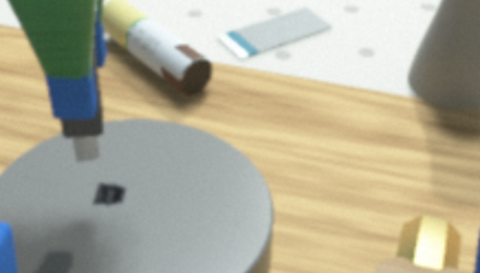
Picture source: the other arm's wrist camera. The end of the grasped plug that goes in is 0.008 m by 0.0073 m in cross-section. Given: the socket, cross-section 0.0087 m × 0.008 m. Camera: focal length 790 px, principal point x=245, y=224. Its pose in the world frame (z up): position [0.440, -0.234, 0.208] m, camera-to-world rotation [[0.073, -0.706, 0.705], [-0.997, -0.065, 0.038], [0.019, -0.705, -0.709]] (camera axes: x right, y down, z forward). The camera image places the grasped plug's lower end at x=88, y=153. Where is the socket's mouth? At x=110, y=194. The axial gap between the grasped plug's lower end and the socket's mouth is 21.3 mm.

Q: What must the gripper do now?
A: Roll the grasped plug 12.2 degrees clockwise, as seen from its upper end. Move the grasped plug 5 mm right and 3 mm farther from the camera. Then guide it straight in.

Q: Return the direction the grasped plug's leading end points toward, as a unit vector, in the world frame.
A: [0.00, 0.00, -1.00]

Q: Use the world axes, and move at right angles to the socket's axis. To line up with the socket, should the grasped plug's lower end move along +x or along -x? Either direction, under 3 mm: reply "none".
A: +x

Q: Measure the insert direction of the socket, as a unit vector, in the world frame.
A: [0.00, 0.00, -1.00]
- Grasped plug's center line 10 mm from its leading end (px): x=84, y=128
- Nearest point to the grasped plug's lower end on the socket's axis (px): x=103, y=145
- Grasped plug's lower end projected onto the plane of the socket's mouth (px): x=96, y=201
